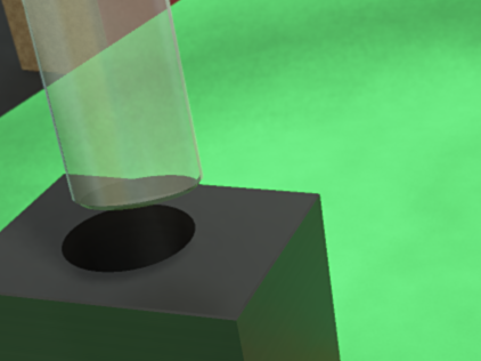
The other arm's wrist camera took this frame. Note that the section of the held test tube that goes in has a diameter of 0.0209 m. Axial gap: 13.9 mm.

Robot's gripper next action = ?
Swing the held test tube's tail end 12 degrees to the near side, pivoting on its leading end. Move the held test tube 0.35 cm left and 1.16 cm to the far side. Then slide it straight in.
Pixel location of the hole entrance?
x=129, y=236
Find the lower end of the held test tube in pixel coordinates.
x=139, y=191
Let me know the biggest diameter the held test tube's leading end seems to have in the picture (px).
119 px
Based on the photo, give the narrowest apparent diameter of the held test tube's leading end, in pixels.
29 px
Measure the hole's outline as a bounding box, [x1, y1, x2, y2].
[62, 204, 195, 272]
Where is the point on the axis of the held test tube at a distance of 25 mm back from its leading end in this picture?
x=104, y=32
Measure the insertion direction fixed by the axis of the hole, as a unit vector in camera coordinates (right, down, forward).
[0.05, 0.80, 0.60]
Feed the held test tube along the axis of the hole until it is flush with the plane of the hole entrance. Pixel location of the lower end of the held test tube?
x=157, y=264
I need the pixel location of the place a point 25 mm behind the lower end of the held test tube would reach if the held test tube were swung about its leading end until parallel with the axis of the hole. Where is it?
x=103, y=40
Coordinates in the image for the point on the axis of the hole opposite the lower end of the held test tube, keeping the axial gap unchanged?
x=111, y=165
